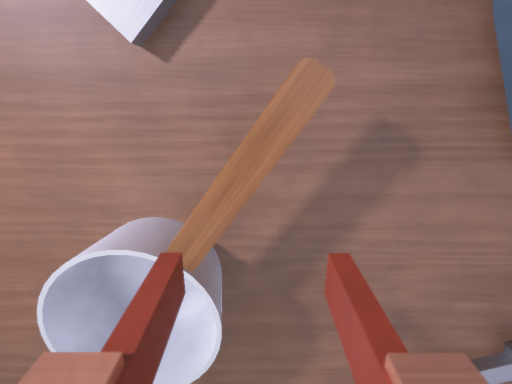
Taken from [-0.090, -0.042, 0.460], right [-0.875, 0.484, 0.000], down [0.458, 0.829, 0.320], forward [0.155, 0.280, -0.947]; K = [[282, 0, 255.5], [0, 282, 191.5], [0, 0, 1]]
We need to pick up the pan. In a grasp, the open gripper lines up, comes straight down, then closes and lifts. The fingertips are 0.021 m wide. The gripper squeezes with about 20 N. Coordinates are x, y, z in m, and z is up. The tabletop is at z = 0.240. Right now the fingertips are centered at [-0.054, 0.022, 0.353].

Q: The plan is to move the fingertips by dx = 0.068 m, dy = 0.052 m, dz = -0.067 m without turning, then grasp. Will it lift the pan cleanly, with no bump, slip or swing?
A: Yes.

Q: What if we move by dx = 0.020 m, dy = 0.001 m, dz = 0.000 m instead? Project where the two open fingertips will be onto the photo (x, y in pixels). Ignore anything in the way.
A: [148, 290] and [284, 290]

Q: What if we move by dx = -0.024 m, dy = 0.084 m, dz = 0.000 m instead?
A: [315, 374] and [436, 375]

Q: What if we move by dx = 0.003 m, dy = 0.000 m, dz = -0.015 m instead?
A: [187, 254] and [313, 255]

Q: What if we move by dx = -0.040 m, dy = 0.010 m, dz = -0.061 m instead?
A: [269, 199] and [367, 199]
